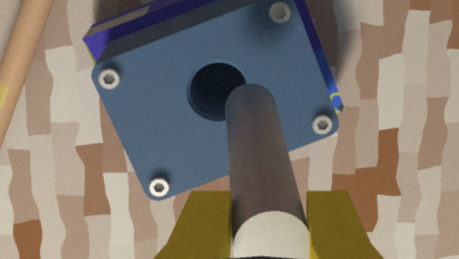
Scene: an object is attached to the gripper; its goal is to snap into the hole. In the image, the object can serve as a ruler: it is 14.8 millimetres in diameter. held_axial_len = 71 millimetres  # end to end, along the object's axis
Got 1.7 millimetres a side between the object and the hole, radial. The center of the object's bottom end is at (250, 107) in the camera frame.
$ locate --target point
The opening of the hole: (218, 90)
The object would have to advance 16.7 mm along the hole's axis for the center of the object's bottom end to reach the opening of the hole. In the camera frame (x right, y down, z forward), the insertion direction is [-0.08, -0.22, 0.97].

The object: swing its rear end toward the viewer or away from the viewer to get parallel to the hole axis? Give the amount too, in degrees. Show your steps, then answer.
If it were straight, the object would be seen about 22° from end-on
It's seen about 22° from end-on
Its rear end leans 22 - 22 = 0°
So: 0 degrees
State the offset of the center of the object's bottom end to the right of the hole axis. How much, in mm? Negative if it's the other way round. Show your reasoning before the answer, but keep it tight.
Tip at (250, 107), hole at (218, 90)
Gap along the axis ≈ 16.7 mm
Pushed straight in, it lands at (247, 88)
Its miss has a component of 28.9 px to the right
Scale that way ≈ 3.16 px/mm
Offset = 28.9 / 3.16 = 9.1 mm
So: 9.1
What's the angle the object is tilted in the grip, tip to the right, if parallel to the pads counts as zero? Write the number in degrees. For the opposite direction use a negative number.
-5
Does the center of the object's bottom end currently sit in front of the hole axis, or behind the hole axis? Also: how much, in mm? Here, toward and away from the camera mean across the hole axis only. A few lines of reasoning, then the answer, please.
Tip at (250, 107), hole at (218, 90)
Gap along the axis ≈ 16.7 mm
Pushed straight in, it lands at (247, 88)
Its miss has a component of 0.1 px toward the viewer
Scale that way ≈ 2.98 px/mm
Offset = 0.1 / 2.98 = 0.0 mm
So: 0.0 mm
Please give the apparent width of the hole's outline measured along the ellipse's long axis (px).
57
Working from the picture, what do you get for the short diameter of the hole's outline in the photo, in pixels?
54
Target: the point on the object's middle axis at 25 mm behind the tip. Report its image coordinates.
(256, 143)
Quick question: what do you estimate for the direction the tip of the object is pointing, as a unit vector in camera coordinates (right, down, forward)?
[-0.08, -0.22, 0.97]
